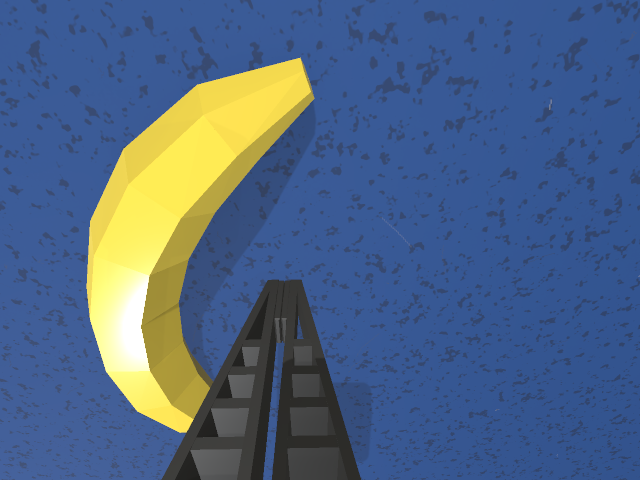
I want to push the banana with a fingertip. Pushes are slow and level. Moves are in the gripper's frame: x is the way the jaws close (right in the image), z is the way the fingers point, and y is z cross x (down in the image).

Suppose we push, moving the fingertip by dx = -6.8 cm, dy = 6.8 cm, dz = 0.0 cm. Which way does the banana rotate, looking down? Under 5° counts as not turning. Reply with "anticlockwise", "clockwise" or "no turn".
clockwise

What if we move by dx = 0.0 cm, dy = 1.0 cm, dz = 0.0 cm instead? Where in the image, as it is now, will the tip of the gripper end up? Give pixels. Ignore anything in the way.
(286, 312)
